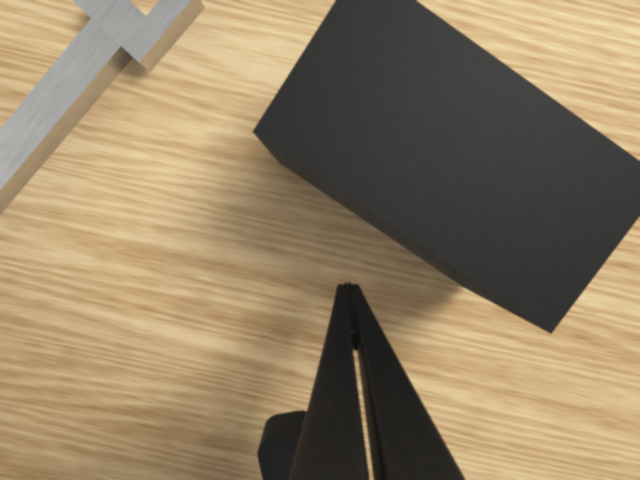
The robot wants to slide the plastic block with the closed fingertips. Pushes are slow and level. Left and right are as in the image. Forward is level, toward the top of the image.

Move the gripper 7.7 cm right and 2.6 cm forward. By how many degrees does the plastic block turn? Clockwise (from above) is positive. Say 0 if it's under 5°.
-29
